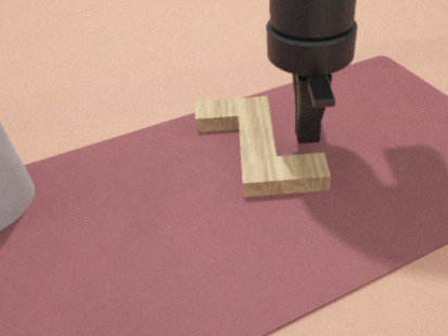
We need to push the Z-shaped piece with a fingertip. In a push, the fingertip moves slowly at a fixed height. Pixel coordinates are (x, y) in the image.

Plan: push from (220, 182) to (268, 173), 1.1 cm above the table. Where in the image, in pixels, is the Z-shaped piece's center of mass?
(256, 141)

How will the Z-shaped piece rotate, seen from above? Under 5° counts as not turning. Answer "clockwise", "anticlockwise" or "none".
anticlockwise
